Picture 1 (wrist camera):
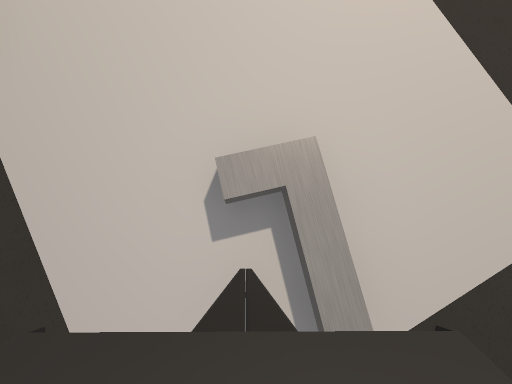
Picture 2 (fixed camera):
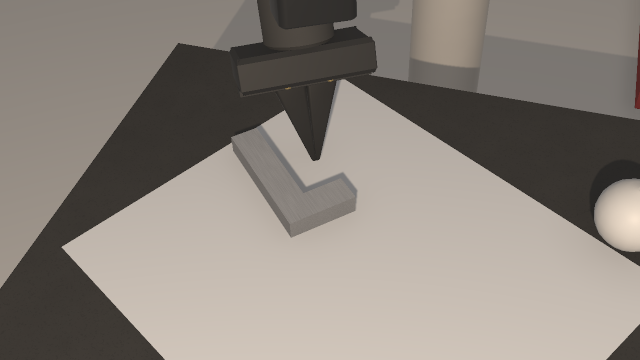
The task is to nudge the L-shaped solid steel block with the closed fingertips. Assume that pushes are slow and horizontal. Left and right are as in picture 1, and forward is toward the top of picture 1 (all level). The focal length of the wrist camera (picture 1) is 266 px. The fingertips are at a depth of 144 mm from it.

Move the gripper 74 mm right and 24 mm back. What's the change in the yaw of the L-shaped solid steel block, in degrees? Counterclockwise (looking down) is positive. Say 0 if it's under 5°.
25
